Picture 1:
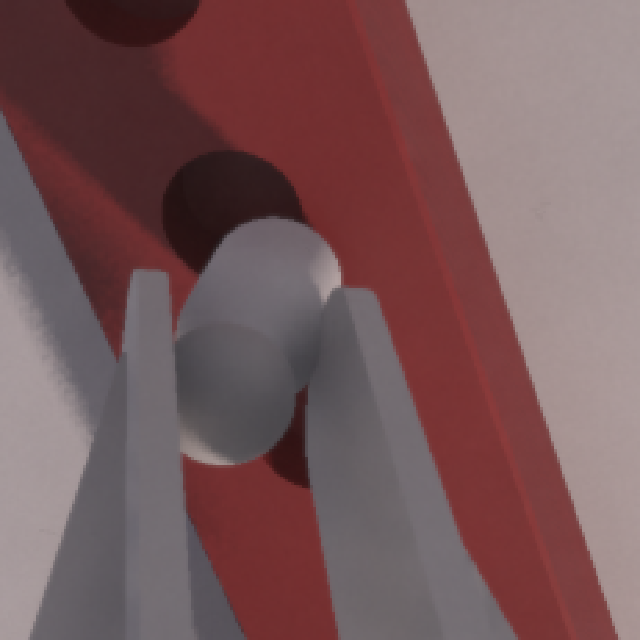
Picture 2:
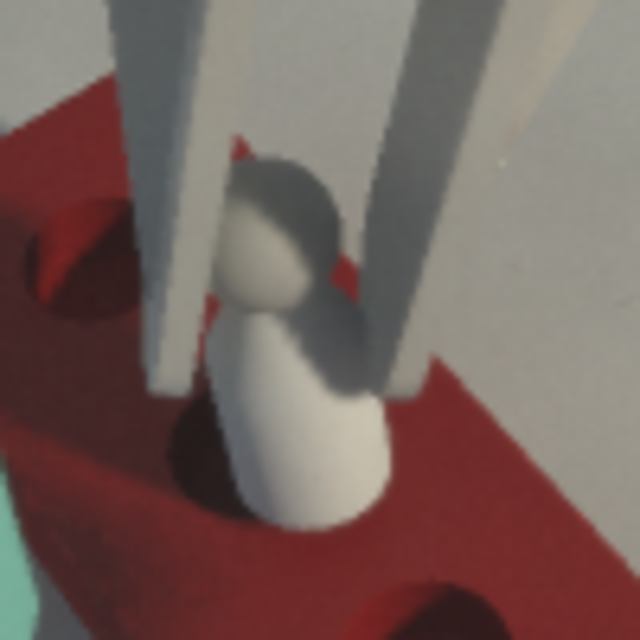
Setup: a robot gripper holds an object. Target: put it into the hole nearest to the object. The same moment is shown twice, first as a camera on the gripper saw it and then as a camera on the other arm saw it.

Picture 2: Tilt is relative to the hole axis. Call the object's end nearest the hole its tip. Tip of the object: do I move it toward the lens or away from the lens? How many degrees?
Away from the lens, 6°

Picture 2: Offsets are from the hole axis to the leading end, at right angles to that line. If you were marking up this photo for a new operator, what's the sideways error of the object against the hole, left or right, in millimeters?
Right, 5 mm

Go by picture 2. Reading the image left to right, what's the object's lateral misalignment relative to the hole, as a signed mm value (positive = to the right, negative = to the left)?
+5 mm

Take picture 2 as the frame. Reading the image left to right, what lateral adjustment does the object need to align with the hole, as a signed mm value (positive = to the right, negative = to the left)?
-5 mm

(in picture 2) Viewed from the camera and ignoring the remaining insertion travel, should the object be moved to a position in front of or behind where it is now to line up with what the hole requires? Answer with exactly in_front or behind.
behind
